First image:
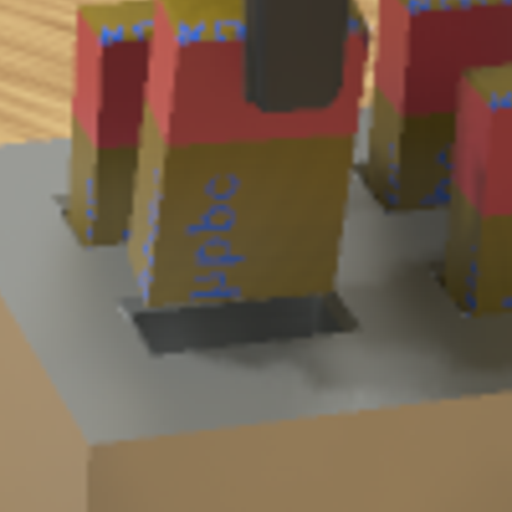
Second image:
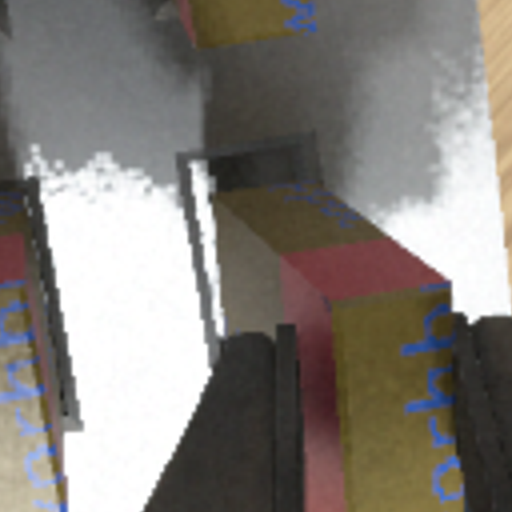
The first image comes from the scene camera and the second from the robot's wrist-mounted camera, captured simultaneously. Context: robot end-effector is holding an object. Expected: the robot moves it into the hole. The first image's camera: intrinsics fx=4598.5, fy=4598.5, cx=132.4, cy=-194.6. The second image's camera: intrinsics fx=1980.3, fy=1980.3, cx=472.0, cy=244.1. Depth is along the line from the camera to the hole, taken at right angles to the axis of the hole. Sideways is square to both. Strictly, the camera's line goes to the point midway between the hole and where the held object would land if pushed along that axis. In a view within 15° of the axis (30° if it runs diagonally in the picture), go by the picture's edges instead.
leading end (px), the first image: [229, 277]
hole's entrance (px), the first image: [238, 314]
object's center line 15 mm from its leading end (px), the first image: [248, 135]
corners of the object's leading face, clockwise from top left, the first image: [133, 261], [307, 249], [326, 294], [150, 306]
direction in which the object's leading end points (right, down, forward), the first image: [-0.09, 0.85, 0.52]
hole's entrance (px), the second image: [264, 270]
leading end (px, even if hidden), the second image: [269, 298]
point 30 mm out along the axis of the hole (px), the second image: [329, 421]
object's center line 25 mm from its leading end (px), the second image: [386, 413]
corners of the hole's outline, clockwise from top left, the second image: [191, 165], [303, 146], [335, 371], [227, 391]
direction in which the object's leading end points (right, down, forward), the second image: [-0.37, -0.24, 0.90]
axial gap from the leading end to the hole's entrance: 3.6 mm
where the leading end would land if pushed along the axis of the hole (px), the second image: [263, 283]
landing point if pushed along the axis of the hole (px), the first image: [227, 314]
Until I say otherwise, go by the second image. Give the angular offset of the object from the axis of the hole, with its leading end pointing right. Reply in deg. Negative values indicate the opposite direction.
-8.5
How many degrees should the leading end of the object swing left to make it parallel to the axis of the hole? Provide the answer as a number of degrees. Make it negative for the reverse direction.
-8.5
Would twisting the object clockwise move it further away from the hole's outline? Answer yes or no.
Yes
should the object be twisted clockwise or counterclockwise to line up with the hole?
counterclockwise
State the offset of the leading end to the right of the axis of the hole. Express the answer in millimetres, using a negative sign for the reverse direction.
-0.4
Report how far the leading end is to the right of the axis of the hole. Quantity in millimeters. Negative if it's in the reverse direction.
-0.4
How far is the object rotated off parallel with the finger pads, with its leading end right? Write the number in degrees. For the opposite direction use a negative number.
-16.3
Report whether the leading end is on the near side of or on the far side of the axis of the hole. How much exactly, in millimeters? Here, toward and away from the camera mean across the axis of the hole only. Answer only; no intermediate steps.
far side, 0.8 mm
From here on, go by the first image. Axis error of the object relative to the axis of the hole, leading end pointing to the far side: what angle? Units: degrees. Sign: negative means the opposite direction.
8.2
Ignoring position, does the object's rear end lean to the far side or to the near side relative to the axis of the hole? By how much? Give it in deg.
near side, 8.2°
